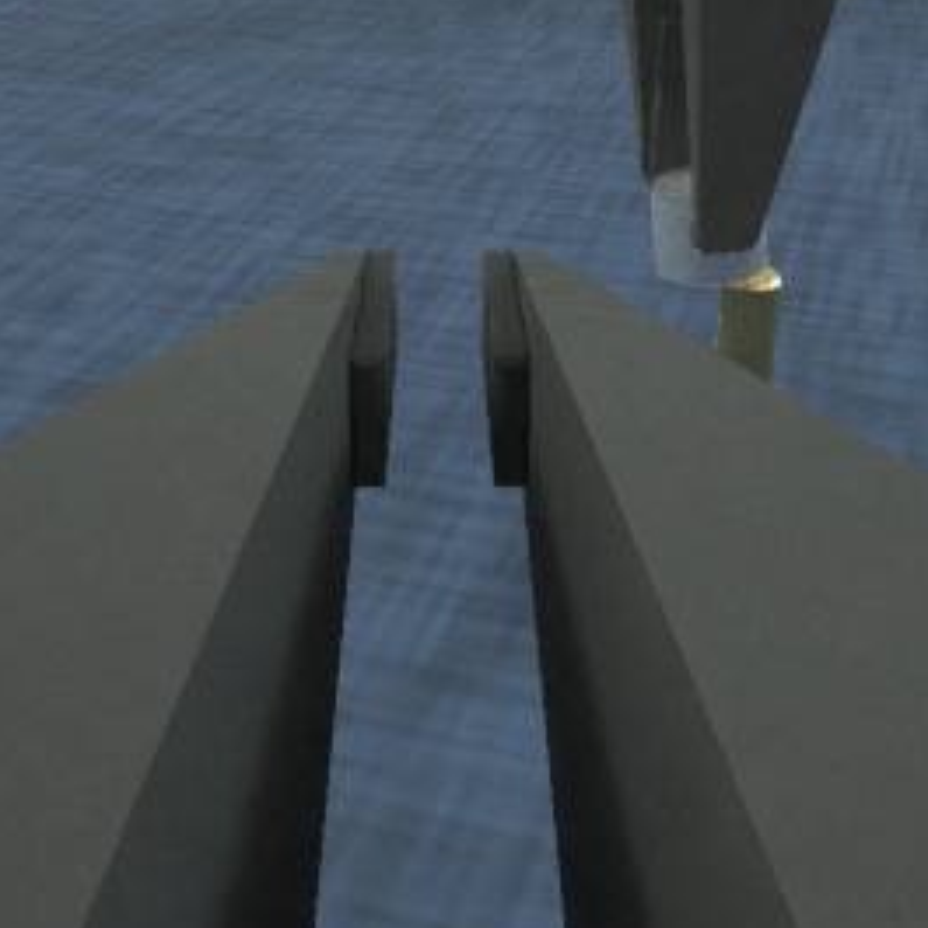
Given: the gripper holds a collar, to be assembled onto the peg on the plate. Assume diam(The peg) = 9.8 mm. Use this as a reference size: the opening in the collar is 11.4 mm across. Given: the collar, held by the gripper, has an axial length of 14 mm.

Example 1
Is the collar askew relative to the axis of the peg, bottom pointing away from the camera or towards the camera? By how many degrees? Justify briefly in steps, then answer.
Bottom at (711, 265)
10 mm back along its center line: (708, 208)
If it were straight, that would be at (715, 209)
The difference has a component of 0.3 px away from the camera
At about 2.34 px/mm, that's 0.3 / 2.34 = 0.1 mm
Its rear end leans asin(0.1 / 10) = 1° that way, so its bottom points towards the camera
Final answer: 1 deg towards
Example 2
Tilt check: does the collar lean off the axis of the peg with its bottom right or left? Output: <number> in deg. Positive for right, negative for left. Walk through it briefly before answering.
Bottom at (711, 265)
10 mm back along its center line: (708, 208)
If it were straight, that would be at (715, 209)
The difference has a component of 7.1 px left
At about 6.24 px/mm, that's 7.1 / 6.24 = 1.1 mm
Its rear end leans asin(1.1 / 10) = 6° that way, so its bottom points right
Final answer: 6
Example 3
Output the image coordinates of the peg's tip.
(751, 274)
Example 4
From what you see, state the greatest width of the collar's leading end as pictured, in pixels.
111
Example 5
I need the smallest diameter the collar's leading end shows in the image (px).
43
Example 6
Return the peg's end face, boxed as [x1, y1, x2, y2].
[726, 263, 777, 284]
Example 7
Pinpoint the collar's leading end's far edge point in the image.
(714, 244)
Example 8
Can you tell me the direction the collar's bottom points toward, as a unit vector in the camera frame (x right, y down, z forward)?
[0.12, 0.90, 0.41]
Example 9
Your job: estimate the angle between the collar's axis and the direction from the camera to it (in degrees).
67
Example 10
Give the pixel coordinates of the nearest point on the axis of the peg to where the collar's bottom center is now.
(752, 262)
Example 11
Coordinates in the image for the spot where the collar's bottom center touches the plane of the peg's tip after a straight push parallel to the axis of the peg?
(710, 276)
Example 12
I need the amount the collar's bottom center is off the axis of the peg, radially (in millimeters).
7.0
